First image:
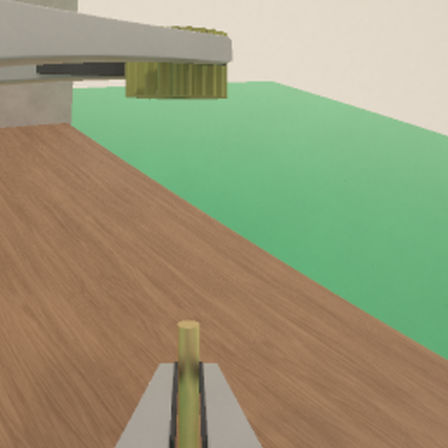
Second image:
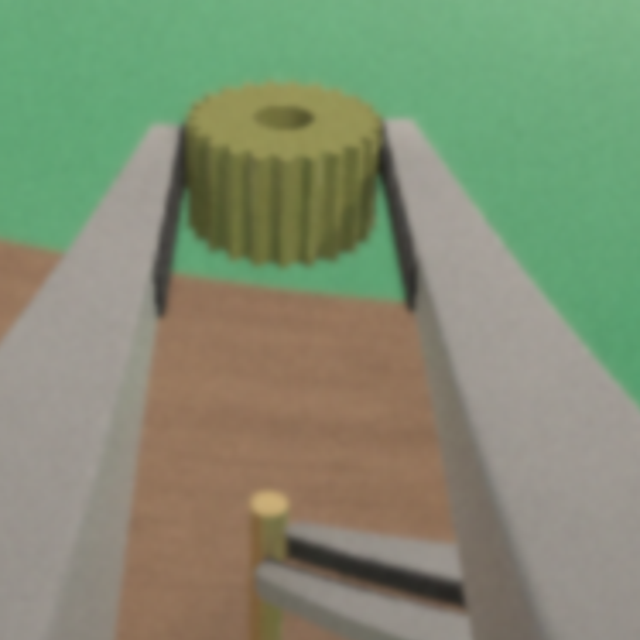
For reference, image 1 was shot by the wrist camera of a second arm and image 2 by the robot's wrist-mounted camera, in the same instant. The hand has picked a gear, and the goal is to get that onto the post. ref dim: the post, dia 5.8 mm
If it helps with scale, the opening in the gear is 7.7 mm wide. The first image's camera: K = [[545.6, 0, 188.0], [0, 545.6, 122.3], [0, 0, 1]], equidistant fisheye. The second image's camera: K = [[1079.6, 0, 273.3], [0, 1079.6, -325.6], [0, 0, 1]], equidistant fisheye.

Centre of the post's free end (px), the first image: (188, 324)
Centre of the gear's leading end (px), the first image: (176, 97)
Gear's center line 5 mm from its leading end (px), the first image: (176, 76)
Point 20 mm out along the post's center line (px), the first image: (188, 250)
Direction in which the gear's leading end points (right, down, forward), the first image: [-0.01, 1.00, 0.00]
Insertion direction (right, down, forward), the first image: [0.00, 1.00, 0.00]
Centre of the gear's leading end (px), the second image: (280, 220)
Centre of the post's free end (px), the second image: (269, 503)
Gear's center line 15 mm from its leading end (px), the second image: (283, 120)
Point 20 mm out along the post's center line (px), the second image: (272, 415)
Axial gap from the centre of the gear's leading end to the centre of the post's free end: 58.0 mm
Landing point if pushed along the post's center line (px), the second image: (270, 518)
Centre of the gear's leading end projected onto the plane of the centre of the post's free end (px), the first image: (176, 326)

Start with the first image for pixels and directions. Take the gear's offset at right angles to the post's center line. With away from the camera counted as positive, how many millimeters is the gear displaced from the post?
-1.6 mm

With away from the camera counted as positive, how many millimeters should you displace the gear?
1.6 mm

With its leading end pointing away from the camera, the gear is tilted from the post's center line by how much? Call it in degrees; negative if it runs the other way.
0

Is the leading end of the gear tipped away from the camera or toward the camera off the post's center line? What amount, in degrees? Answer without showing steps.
0 deg
